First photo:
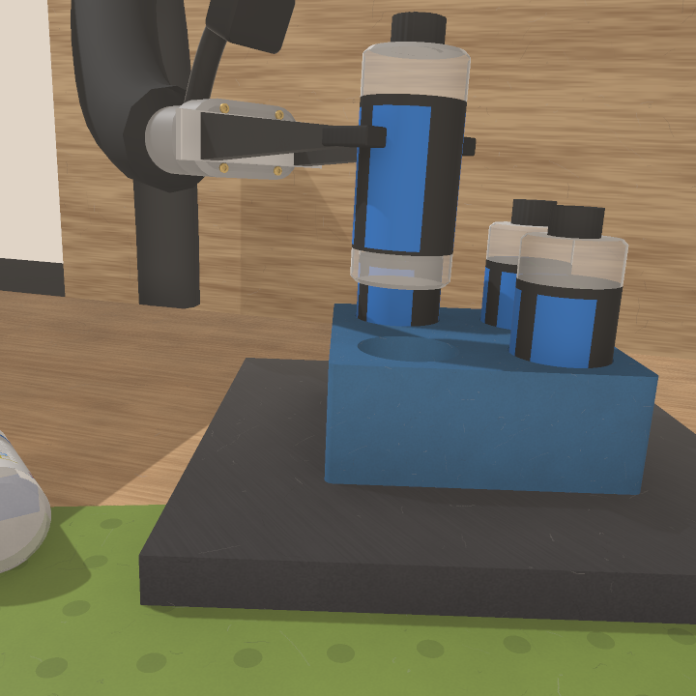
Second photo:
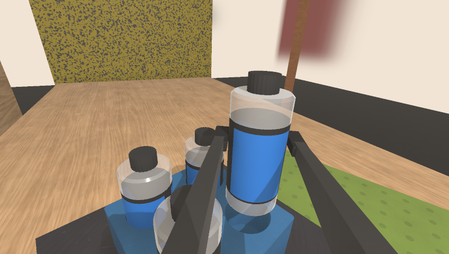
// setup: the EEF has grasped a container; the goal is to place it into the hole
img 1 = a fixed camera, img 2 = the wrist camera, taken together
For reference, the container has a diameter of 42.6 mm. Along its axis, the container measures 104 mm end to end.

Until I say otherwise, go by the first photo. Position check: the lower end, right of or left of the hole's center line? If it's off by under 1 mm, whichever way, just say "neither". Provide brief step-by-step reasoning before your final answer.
Lower end at (399, 282), hole at (408, 348)
Gap along the axis ≈ 27.2 mm
Pushed straight in, it lands at (395, 344)
Its miss has a component of 12.5 px left
Scale that way ≈ 2.32 px/mm
Offset = 12.5 / 2.32 = 5.4 mm
Answer: left
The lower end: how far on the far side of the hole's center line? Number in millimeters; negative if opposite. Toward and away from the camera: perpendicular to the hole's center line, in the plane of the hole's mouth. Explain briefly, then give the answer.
The first photo: lower end at (399, 282), hole at (408, 348)
The second photo: lower end at (250, 197), hole at (247, 213)
Let g be the gap along the axis, d the offset away from the first photo's camera, and s the offset to the right in the first photo
s ≈ -5.4 mm
In the first photo it looks 27.8 mm out along the axis: 0.97 g + 0.24 d = 27.8
In the second photo it looks 12.6 mm out along the axis: 0.68 g - 0.57 d + 0.46 s = 12.6
Solving: g = 27.2 mm, d = 6.0 mm
Answer: 6.0
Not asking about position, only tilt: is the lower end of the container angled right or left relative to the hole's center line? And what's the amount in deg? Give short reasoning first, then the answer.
Lower end at (399, 282)
50 mm back along its center line: (408, 161)
If it were straight, that would be at (407, 161)
The difference has a component of 1.7 px right
At about 2.45 px/mm, that's 1.7 / 2.45 = 0.7 mm
Its back end leans asin(0.7 / 50) = 1° that way, so its lower end points left
Answer: left, 1 degree
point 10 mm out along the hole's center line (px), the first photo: (409, 325)
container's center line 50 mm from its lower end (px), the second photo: (256, 146)
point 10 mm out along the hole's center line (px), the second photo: (248, 205)
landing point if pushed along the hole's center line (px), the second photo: (247, 219)
